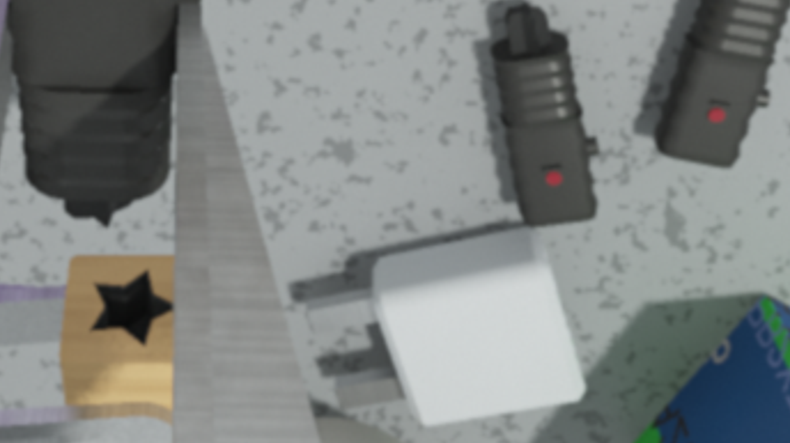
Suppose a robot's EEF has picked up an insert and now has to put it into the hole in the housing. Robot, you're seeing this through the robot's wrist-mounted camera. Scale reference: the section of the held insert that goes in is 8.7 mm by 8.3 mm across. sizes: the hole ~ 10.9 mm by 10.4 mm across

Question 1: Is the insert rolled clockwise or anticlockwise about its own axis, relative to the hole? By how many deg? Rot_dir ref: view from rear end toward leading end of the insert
0°

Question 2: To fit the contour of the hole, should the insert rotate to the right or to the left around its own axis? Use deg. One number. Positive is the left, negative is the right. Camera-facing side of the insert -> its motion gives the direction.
0

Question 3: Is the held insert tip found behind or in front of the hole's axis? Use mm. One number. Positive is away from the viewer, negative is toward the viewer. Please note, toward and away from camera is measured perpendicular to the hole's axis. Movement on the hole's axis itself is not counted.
-4.3

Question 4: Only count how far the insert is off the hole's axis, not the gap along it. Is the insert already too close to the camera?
Yes

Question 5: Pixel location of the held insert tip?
(99, 206)

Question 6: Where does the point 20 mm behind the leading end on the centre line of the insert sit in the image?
(96, 82)

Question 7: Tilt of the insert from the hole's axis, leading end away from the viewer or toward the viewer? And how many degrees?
4° away

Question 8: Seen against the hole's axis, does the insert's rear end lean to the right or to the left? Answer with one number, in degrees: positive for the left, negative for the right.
-2

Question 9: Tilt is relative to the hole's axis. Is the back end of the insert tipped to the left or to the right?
right

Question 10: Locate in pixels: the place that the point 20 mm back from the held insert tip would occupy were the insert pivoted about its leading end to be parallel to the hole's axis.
(89, 73)

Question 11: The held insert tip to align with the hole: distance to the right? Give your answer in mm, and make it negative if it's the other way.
3.0

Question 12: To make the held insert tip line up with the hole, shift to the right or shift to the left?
right

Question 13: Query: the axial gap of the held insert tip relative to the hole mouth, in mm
24.1

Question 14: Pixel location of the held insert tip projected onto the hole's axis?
(123, 175)

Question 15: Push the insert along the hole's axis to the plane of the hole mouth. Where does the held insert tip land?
(109, 337)
